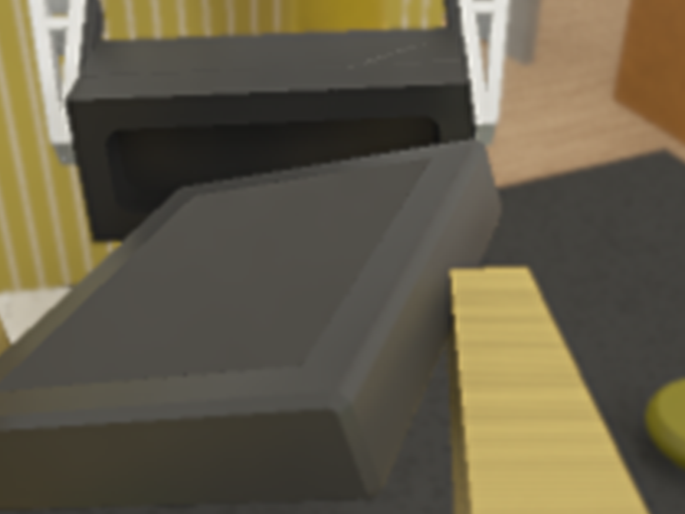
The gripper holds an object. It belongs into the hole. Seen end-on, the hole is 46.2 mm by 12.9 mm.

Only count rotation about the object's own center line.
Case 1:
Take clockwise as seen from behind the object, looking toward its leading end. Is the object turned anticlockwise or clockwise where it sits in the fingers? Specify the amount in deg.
16° anticlockwise
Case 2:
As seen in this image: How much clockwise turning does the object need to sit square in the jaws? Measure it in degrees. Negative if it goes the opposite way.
16
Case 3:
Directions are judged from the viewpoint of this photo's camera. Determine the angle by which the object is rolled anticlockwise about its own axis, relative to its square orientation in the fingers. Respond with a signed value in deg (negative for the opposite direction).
16
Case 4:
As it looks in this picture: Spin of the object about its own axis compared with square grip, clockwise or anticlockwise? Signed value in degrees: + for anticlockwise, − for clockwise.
16
